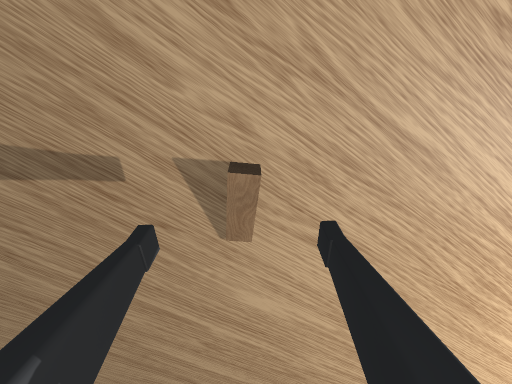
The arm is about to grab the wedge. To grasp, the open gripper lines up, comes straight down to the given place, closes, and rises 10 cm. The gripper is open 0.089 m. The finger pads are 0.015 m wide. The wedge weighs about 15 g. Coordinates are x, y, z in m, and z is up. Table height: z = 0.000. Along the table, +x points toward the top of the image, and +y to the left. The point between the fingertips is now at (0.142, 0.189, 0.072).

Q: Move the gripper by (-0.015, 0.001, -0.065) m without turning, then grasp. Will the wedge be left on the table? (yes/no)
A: no

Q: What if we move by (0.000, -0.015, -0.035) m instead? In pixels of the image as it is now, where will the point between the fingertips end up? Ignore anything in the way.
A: (263, 203)

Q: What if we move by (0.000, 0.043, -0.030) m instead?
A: (175, 208)
